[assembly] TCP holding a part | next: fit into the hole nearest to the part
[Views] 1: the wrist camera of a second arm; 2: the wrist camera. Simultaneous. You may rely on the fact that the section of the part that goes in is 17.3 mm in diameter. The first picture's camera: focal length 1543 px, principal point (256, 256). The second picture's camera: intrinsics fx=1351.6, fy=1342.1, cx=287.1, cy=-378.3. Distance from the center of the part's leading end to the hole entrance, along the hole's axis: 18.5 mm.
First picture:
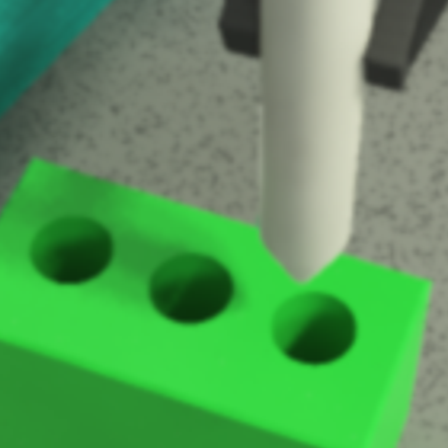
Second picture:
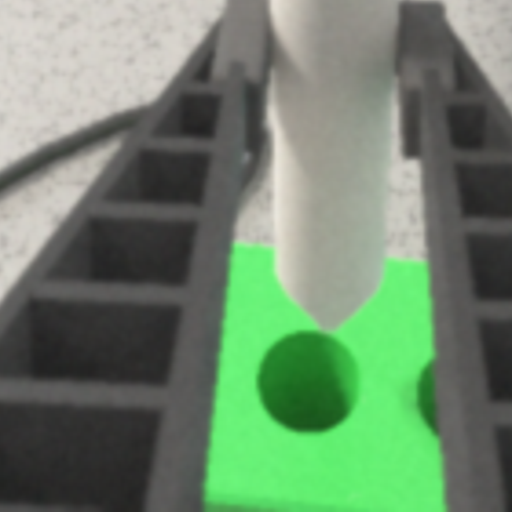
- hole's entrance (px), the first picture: (313, 327)
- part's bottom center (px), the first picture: (301, 273)
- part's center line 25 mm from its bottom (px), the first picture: (305, 199)
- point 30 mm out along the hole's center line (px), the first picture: (319, 244)
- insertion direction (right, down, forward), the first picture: [0.00, 0.56, 0.83]
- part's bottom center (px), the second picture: (329, 320)
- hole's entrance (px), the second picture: (308, 380)
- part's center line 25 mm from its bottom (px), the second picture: (331, 225)
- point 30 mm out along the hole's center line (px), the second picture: (310, 276)
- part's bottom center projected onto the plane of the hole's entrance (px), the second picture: (327, 382)
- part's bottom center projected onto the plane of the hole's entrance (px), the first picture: (298, 323)
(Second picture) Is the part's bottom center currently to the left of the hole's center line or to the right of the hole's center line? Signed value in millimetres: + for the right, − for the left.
3.3
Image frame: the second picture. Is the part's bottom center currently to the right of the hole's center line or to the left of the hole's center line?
right
